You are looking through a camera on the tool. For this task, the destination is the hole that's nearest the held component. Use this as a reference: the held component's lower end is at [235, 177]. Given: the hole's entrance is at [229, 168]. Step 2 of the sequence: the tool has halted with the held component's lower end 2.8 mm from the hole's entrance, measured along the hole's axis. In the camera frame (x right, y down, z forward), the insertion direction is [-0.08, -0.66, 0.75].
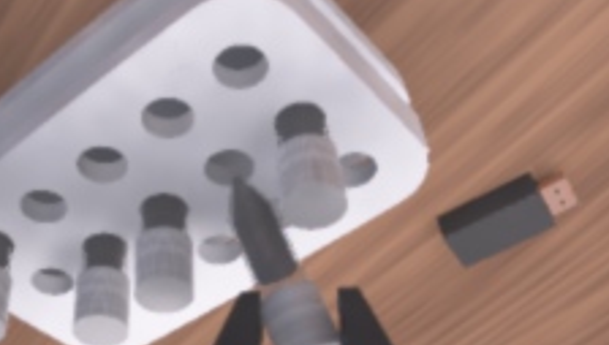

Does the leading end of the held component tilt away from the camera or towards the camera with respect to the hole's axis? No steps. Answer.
Towards
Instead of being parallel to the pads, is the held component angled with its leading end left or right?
Left
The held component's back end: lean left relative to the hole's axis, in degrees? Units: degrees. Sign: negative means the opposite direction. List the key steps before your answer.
Leading end at [235, 177]
30 mm back along its center line: [283, 289]
If it were straight, that would be at [244, 279]
The difference has a component of 39.5 px right
At about 4.77 px/mm, that's 39.5 / 4.77 = 8.3 mm
Its back end leans asin(8.3 / 30) = 16° that way, so its leading end points left
Final answer: -16
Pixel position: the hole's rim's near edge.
[227, 149]
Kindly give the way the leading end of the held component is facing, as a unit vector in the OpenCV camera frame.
[-0.36, -0.77, 0.53]
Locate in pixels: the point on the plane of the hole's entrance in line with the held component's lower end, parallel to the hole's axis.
[235, 168]
